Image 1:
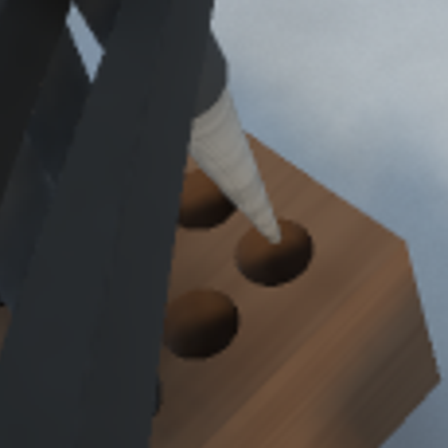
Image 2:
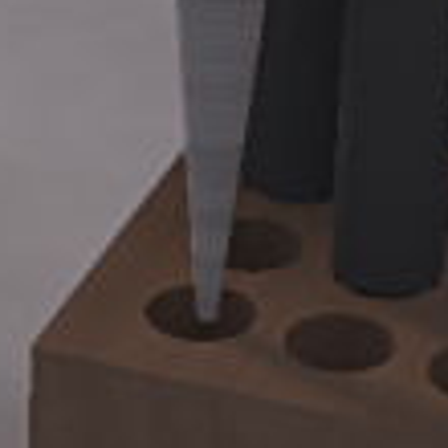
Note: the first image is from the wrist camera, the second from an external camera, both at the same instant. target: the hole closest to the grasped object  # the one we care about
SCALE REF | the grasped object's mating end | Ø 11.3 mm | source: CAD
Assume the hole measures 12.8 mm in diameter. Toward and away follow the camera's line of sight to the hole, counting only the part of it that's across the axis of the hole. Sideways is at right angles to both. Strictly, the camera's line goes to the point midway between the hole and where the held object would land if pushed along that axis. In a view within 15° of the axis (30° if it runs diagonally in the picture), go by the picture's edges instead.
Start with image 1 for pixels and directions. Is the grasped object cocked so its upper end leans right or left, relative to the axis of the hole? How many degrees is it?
Left, 6°
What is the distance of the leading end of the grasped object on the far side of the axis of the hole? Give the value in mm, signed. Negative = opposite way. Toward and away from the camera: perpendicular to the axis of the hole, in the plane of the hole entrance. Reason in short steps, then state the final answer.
Image 1: bottom at (274, 236), hole at (274, 252)
Image 2: bottom at (206, 316), hole at (200, 312)
Let g be the gap along the axis, d the offset away from image 1's camera, and s the offset to the right in image 1
s ≈ 1.0 mm
In image 1 it looks 2.2 mm out along the axis: 0.59 g + 0.8 d = 2.2
In image 2 it looks -0.4 mm out along the axis: 0.86 g - 0.38 d - 0.35 s = -0.4
Solving: g = 0.9 mm, d = 2.1 mm
Answer: +2.1
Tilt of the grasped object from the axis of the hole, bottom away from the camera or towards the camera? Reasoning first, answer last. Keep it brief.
If it were straight, the grasped object would be seen about 37° from end-on
It's seen about 31° from end-on
Its upper end leans 37 - 31 = 6° towards the camera, so its bottom points away from the camera
Answer: Away
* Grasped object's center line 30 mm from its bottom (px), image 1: (216, 140)
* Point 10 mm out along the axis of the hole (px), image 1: (260, 214)
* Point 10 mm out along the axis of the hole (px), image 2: (203, 236)
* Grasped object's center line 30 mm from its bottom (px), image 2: (217, 63)
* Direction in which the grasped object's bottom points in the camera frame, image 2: [-0.02, 0.88, 0.47]
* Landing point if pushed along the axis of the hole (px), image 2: (206, 322)
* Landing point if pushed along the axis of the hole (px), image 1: (275, 239)
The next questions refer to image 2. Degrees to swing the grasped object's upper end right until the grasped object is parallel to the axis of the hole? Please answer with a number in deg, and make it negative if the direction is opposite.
0
